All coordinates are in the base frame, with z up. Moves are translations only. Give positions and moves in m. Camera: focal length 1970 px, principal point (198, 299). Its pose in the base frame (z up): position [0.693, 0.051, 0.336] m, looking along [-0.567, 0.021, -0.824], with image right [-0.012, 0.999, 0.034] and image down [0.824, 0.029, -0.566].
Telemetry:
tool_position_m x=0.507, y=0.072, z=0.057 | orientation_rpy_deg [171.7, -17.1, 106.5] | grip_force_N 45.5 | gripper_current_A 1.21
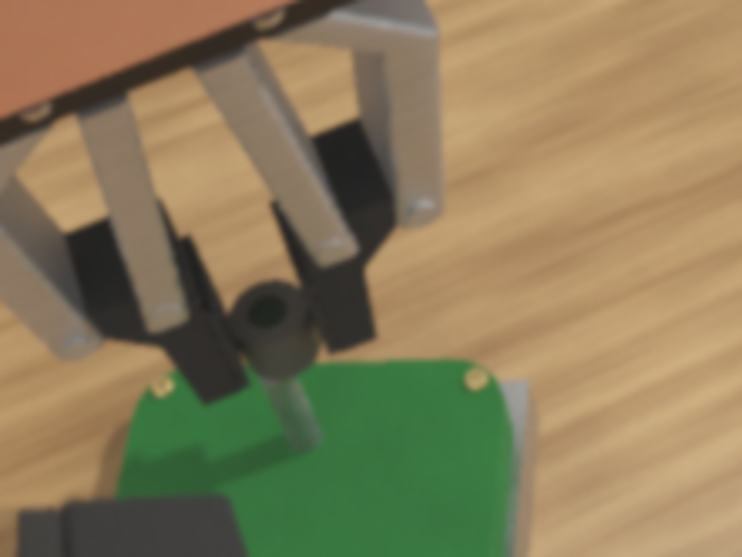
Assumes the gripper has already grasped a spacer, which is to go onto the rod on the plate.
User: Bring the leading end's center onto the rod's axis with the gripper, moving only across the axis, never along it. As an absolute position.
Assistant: x=0.506, y=0.068, z=0.056
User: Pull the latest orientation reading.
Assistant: [171.7, -17.1, 106.5]
